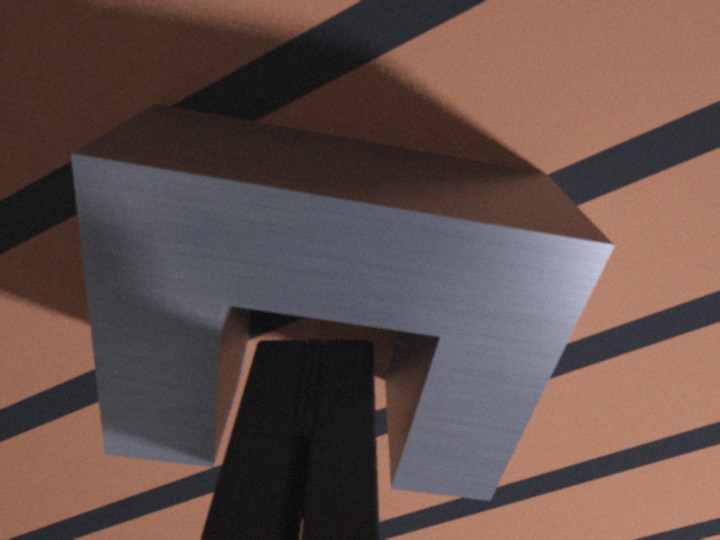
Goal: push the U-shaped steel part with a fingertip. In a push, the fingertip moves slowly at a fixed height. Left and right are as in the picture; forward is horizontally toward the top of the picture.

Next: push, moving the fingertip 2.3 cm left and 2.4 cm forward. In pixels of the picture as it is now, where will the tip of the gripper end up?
[196, 290]

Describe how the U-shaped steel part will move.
It slides, and turns clockwise by about 25° (seen from above).

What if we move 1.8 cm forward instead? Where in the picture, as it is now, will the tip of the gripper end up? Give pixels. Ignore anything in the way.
[314, 315]

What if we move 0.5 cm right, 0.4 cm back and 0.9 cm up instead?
[338, 425]

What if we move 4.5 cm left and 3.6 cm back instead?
[149, 488]

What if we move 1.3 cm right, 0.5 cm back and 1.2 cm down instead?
[375, 361]

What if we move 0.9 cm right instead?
[358, 381]
